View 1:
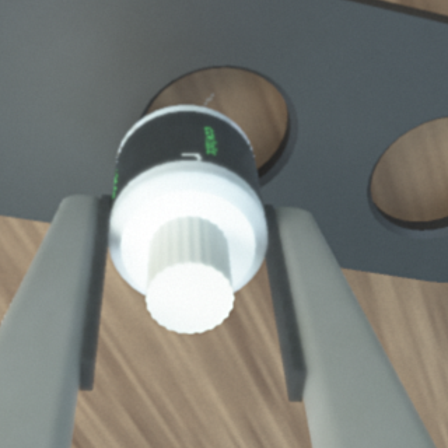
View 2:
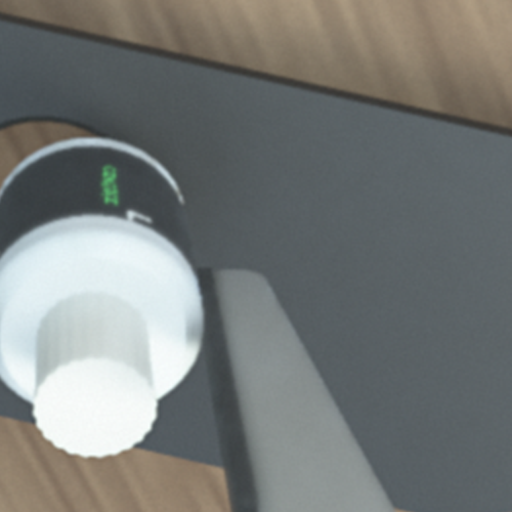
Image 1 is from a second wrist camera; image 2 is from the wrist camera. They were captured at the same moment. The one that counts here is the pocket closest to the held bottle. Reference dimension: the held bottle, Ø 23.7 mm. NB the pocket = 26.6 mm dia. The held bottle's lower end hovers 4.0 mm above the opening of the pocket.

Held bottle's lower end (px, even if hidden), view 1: (185, 163)
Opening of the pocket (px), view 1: (217, 137)
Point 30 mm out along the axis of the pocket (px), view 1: (246, 249)
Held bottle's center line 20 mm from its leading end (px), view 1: (187, 225)
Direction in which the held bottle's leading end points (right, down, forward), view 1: [0.00, -0.49, 0.87]
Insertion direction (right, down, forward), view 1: [-0.10, -0.59, 0.80]
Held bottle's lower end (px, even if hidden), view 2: (88, 218)
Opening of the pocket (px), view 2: (45, 223)
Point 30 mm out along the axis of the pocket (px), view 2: (9, 330)
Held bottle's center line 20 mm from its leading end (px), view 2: (91, 305)
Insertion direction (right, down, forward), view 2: [0.11, -0.39, 0.91]
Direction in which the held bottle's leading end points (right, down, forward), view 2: [0.00, -0.49, 0.87]
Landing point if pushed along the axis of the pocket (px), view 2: (91, 206)
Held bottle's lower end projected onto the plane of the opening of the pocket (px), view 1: (182, 149)
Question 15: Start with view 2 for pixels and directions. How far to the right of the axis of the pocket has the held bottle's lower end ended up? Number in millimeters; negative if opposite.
5.0
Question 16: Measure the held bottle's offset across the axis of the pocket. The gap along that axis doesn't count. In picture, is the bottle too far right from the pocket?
Yes
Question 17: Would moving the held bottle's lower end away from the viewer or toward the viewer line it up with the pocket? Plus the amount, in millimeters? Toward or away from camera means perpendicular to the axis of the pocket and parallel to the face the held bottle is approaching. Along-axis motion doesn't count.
4.1 mm away
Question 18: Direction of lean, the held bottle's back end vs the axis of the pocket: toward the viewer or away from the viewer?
Away
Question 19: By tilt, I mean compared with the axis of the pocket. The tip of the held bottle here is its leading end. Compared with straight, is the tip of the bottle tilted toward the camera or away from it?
The tip is tilted 4.5° toward the camera.
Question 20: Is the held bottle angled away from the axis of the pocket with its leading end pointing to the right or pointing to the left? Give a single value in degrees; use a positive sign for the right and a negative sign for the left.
-7.8
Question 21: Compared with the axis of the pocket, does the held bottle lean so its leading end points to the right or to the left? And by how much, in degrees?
7.8° left
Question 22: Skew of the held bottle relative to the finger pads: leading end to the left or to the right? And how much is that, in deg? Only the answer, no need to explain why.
0.0°
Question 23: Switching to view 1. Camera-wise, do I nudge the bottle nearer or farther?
nearer
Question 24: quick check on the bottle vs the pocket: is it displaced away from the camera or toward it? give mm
away from the camera, 0.8 mm
